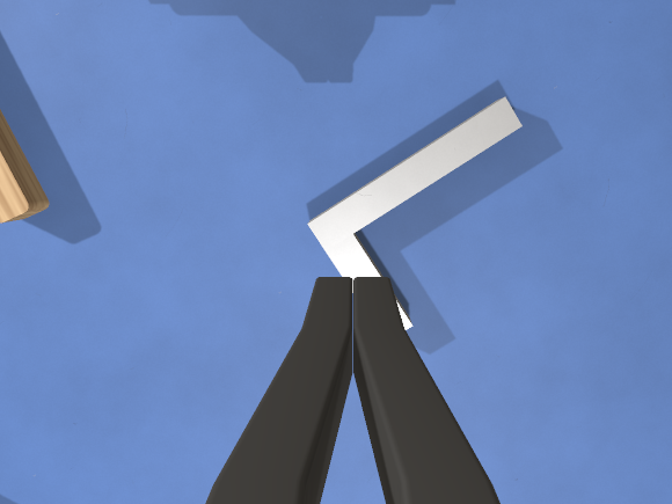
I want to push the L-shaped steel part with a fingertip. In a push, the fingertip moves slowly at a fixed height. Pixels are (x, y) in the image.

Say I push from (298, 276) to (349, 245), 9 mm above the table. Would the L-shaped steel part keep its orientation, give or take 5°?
Yes.
